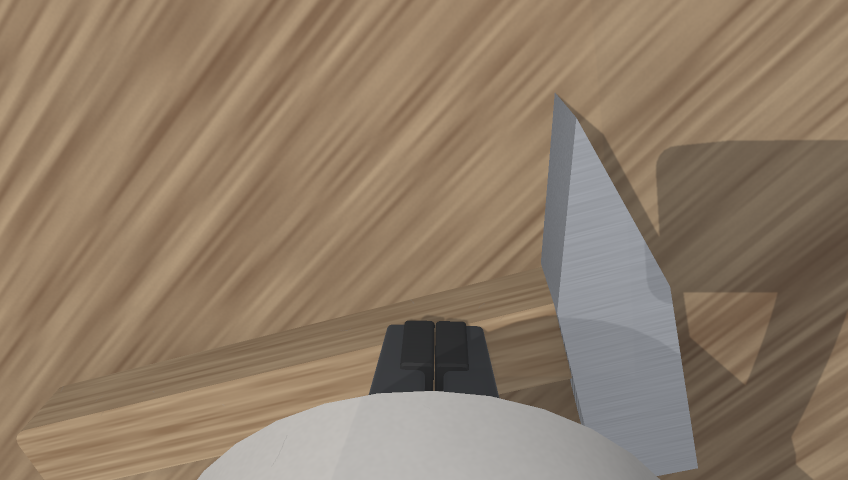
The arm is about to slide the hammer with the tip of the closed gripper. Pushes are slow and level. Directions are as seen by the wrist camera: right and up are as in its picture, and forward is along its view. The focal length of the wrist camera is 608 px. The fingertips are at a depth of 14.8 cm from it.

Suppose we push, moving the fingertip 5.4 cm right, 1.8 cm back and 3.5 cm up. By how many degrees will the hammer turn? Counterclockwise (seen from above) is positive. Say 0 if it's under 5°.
-37

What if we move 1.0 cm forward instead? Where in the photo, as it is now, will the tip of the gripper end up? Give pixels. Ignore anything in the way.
(434, 336)

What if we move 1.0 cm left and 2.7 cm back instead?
(387, 366)
